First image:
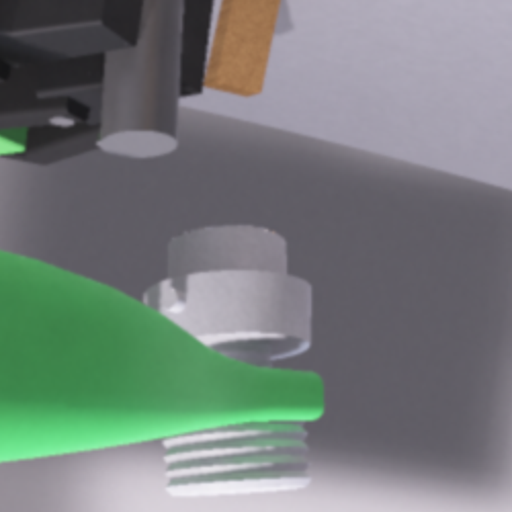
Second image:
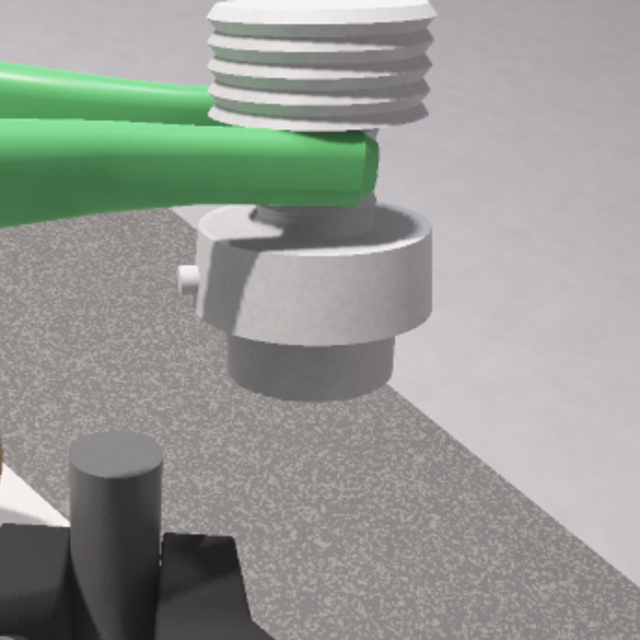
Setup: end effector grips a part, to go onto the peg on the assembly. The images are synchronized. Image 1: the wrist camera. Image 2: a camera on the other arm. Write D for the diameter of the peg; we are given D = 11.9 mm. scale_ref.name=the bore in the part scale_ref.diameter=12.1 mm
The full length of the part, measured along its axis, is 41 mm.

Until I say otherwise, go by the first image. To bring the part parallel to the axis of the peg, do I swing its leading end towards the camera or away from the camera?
towards

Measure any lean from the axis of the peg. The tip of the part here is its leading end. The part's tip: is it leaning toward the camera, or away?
away

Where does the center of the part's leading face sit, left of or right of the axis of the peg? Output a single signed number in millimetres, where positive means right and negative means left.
14.3

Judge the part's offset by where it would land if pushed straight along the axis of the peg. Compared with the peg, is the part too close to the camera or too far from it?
Too far

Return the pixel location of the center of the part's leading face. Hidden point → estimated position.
(226, 244)

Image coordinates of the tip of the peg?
(138, 144)

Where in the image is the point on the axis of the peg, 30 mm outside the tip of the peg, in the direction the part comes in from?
(138, 344)

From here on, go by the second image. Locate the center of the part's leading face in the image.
(309, 369)

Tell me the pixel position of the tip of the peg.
(116, 453)

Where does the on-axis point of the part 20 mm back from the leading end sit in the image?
(314, 207)

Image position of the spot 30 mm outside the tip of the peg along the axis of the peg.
(117, 218)

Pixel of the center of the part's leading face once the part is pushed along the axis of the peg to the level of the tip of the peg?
(300, 449)

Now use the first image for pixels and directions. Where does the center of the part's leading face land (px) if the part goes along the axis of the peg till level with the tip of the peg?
(226, 180)
